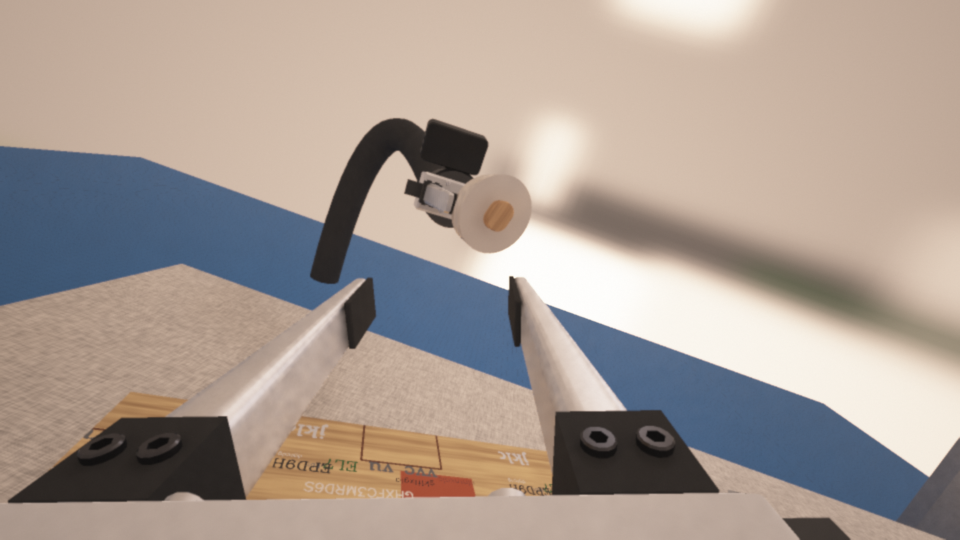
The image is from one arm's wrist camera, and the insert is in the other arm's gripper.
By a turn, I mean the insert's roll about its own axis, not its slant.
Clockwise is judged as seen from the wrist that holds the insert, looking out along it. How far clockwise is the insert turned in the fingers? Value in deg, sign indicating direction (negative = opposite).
-18
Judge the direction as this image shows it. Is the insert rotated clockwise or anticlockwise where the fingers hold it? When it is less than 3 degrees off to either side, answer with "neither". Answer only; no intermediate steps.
Clockwise
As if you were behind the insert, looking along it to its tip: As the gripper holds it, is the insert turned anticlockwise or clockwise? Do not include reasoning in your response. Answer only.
Anticlockwise
